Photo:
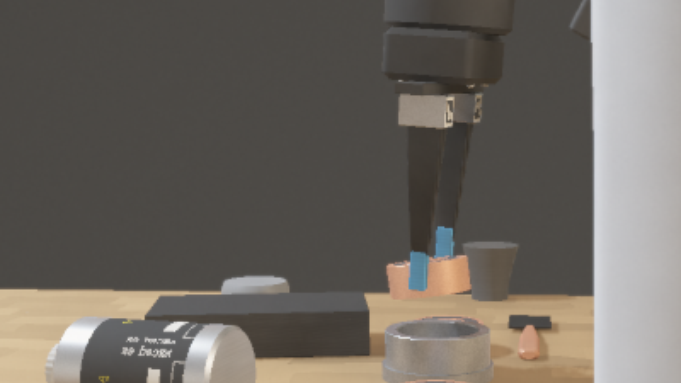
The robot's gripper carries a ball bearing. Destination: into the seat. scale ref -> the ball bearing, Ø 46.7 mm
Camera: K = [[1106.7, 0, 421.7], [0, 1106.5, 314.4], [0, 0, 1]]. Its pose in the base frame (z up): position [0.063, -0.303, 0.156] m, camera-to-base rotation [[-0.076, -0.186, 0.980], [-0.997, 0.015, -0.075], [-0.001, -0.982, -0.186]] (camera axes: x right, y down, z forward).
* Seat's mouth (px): (437, 329)
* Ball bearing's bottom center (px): (430, 293)
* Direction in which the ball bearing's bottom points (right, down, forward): [0.12, 0.99, 0.10]
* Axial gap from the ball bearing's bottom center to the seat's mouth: 20.9 mm
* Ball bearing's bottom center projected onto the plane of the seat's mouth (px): (430, 328)
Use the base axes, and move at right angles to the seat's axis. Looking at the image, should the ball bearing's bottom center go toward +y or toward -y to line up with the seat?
-y
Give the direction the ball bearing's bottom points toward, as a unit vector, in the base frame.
[-0.09, -0.11, -0.99]
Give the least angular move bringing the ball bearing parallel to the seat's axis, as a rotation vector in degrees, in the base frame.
[7, -5, 0]
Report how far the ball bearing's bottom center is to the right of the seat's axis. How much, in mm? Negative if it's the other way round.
-4.1
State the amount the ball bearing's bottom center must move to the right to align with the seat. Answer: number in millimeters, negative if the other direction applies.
+4.1
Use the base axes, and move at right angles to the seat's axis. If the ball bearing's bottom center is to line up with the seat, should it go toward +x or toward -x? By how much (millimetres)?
Can't tell exactly from this view: probably between 15.0 mm -x and 4.0 mm +x. A closer look or another angle would help.
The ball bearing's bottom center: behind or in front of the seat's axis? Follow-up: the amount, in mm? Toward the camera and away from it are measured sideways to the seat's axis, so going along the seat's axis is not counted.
Hard to tell from this view: probably between 16.0 mm in front and 4.0 mm behind. A closer look or another angle would help.
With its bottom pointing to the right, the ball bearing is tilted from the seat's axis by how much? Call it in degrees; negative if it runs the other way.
+7.0
